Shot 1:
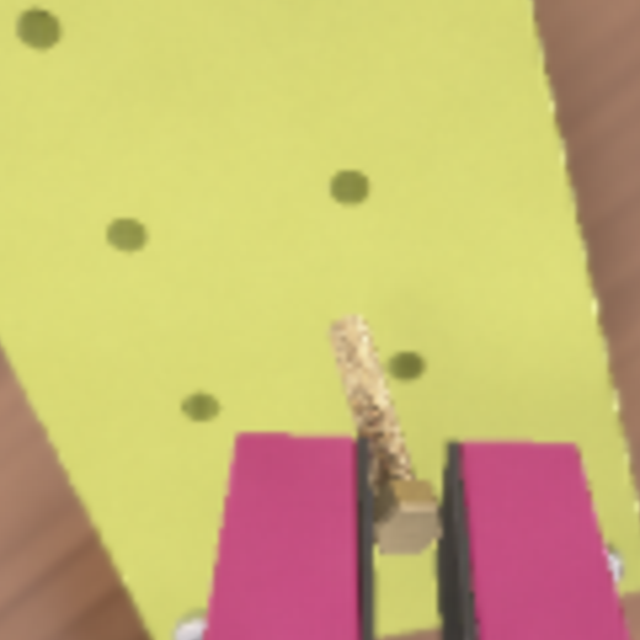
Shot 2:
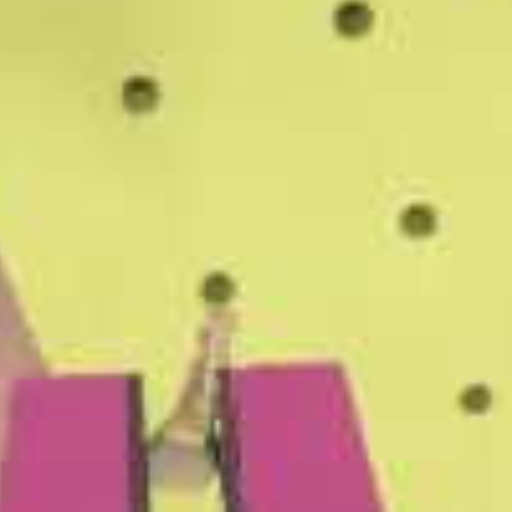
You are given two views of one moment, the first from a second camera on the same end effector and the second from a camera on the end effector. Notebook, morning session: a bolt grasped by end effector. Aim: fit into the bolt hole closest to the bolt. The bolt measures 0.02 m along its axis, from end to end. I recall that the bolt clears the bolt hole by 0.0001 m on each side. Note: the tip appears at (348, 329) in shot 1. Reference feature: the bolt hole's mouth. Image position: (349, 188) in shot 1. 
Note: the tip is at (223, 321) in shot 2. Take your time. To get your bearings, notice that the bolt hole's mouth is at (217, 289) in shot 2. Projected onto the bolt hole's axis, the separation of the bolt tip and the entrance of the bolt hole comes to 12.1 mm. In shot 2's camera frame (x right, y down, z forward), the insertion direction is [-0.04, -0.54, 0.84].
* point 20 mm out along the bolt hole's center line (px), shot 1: (351, 364)
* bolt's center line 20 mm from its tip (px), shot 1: (408, 529)
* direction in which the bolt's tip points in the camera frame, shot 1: [-0.22, -0.72, 0.66]
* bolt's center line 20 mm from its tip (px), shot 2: (181, 463)
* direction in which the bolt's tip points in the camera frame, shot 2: [0.15, -0.54, 0.83]
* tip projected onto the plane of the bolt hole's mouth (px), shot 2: (216, 250)
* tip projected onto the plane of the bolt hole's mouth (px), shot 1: (347, 227)

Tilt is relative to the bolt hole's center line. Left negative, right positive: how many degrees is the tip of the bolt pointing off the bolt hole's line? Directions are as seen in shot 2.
11°

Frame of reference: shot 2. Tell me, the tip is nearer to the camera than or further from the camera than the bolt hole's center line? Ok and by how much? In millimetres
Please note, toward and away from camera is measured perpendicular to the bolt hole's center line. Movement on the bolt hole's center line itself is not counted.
nearer, 3.6 mm

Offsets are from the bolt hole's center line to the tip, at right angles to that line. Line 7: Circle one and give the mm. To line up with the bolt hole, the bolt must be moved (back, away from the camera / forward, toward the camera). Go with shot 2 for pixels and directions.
Back, away from the camera, 3.6 mm

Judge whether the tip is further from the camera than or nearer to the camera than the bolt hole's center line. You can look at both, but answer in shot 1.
further

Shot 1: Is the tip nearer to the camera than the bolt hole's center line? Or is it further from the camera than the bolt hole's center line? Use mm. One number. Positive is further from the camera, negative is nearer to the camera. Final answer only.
3.6
